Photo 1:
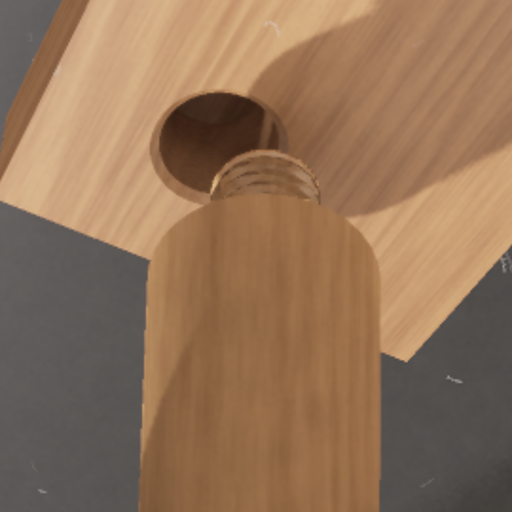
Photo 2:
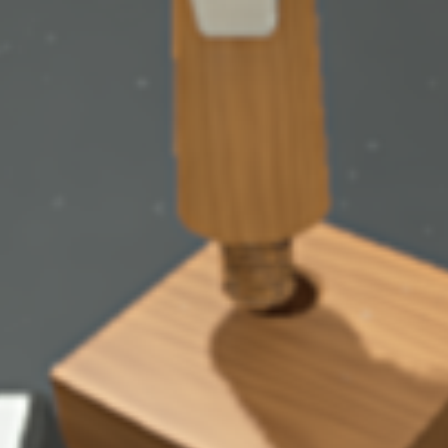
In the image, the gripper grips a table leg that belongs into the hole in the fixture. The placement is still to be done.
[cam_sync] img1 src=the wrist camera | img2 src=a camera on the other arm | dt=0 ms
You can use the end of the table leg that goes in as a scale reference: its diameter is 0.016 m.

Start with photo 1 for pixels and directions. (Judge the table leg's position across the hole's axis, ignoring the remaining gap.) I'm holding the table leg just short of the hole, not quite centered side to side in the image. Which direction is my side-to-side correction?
Leftward.

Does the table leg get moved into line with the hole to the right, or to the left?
left

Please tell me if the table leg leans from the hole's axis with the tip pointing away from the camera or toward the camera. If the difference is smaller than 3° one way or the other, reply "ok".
ok

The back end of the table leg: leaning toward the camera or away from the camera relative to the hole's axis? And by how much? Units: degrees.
away, 1°

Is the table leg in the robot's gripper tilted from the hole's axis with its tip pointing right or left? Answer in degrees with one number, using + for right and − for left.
+4

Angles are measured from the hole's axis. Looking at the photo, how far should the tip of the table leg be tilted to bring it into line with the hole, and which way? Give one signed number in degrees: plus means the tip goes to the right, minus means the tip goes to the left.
-4°

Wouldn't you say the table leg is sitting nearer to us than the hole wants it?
No

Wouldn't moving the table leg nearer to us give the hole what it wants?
Yes
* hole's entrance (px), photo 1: (219, 150)
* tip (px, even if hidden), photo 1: (266, 191)
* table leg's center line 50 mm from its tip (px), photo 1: (260, 458)
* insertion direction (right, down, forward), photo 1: [-0.04, -0.73, 0.68]
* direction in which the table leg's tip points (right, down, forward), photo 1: [0.02, -0.75, 0.66]
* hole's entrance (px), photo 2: (279, 289)
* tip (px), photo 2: (258, 287)
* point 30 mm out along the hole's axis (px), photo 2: (276, 172)
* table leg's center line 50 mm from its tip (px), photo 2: (246, 69)
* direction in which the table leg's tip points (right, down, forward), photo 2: [-0.01, 0.83, 0.56]
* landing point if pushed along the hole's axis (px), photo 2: (259, 307)
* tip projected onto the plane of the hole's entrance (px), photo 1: (264, 170)
